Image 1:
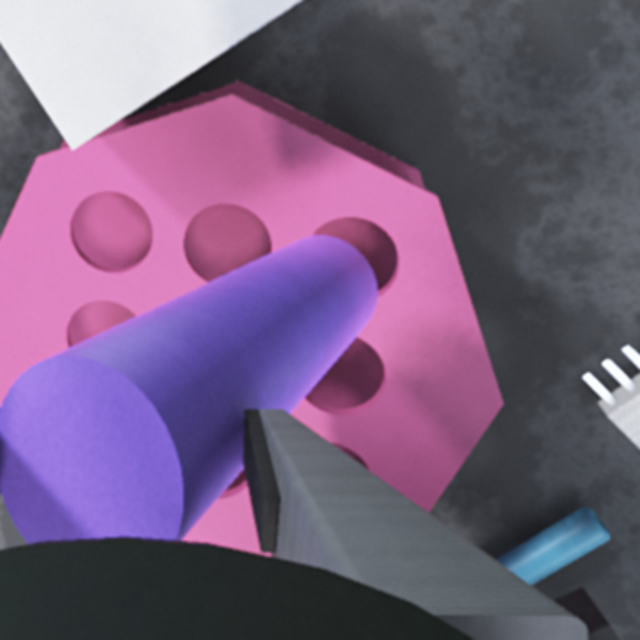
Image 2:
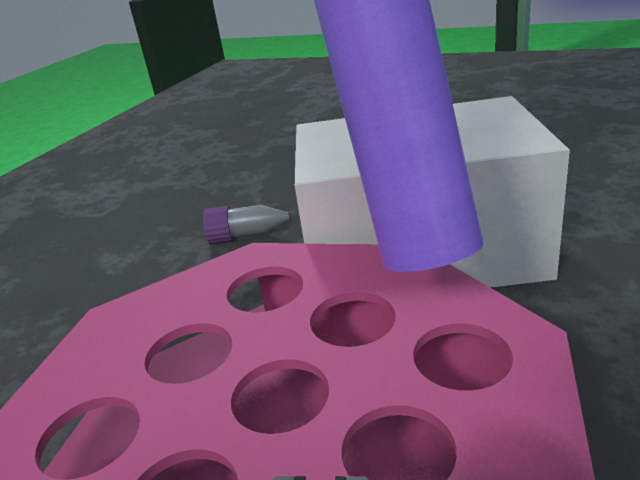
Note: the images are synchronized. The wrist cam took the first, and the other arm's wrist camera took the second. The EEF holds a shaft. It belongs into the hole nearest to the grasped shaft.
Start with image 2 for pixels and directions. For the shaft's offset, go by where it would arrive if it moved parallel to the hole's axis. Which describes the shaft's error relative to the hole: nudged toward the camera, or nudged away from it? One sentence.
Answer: It's nudged away from the camera.

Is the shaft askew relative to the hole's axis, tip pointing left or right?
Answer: right

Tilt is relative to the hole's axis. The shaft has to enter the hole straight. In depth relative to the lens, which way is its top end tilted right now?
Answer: Away from the lens

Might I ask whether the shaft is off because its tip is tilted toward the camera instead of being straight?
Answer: Yes
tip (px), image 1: [323, 287]
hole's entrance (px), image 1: [351, 260]
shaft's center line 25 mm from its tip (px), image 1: [299, 305]
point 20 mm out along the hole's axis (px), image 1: [356, 285]
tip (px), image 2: [432, 253]
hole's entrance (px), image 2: [462, 354]
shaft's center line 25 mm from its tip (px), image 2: [412, 169]
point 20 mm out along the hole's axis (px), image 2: [461, 302]
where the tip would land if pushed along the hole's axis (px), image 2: [435, 338]
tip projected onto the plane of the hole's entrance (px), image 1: [319, 247]

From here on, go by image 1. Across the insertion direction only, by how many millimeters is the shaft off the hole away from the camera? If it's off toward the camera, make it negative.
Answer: -5.6 mm

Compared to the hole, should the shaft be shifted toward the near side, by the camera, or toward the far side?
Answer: Toward the far side, 5.6 mm.
